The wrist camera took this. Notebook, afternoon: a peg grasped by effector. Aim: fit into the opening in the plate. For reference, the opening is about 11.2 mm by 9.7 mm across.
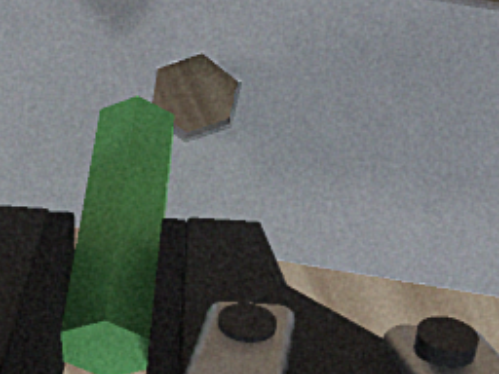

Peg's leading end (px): [137, 127]
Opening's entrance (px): [193, 97]
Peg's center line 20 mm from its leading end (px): [118, 263]
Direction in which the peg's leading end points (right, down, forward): [0.11, -0.74, 0.66]
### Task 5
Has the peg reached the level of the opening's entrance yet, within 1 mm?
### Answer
No
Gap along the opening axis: 7.9 mm
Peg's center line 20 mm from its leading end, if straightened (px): [122, 212]
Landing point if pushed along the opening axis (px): [141, 100]
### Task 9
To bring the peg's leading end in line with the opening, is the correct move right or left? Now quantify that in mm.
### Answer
6.2 mm right
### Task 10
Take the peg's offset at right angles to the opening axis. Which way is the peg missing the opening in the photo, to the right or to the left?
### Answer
It's missing it to the left.
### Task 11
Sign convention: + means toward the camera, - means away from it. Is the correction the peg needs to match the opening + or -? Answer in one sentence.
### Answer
The correction is +.
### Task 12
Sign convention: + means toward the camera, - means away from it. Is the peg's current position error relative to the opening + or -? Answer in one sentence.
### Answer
The error is -.
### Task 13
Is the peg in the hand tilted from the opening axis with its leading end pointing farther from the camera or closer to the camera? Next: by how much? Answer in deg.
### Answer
19 degrees closer
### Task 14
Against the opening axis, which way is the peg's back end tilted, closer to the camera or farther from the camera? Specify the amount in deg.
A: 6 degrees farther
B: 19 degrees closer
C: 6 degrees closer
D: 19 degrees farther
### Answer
D
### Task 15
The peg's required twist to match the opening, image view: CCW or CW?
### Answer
CW
